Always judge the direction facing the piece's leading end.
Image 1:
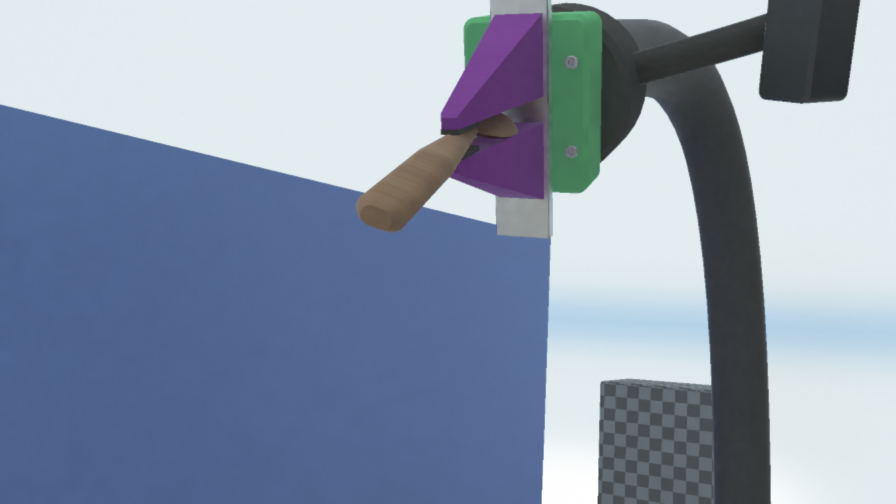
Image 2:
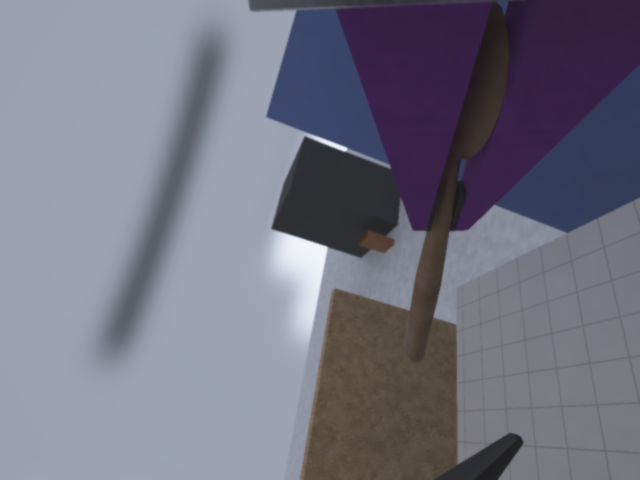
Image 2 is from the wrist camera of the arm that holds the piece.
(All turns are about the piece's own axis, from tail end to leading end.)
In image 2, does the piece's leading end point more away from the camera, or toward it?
Away
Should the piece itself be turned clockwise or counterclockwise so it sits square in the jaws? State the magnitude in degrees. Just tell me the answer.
Counterclockwise, 20.7 degrees
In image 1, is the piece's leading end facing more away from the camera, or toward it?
Toward
